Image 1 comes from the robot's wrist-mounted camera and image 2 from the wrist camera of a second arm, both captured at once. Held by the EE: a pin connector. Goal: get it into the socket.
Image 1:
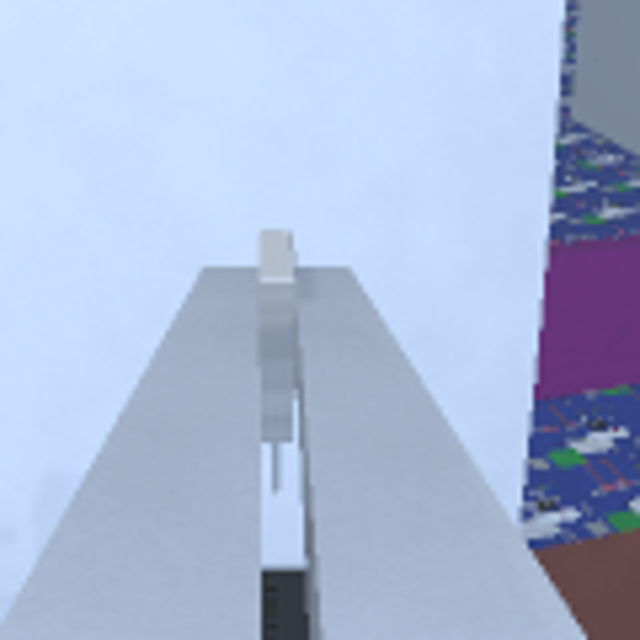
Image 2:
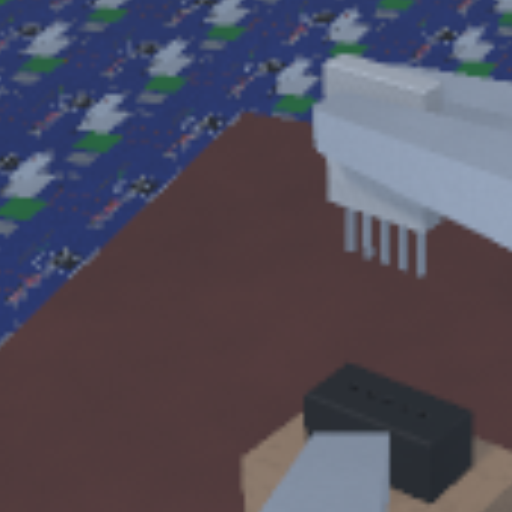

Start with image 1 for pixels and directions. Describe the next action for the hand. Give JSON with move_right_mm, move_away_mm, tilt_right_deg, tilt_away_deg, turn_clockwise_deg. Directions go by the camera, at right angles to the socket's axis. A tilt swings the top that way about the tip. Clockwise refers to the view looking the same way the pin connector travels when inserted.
{"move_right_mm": 0.0, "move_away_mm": 0.0, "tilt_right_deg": 0, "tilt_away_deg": 0, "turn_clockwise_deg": 0}
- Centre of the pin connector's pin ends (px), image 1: (274, 466)
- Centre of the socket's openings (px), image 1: (272, 613)
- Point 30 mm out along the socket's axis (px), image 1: (275, 383)
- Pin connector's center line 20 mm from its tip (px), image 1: (276, 296)
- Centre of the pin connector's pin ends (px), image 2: (385, 262)
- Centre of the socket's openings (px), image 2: (387, 400)
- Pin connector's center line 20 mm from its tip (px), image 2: (383, 109)
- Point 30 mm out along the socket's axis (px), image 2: (384, 187)
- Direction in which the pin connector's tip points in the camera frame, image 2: [-0.01, 0.86, 0.52]
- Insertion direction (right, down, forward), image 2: [-0.01, 0.86, 0.52]
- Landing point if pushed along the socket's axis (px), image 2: (387, 400)
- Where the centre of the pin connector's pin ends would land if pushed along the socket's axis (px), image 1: (272, 613)
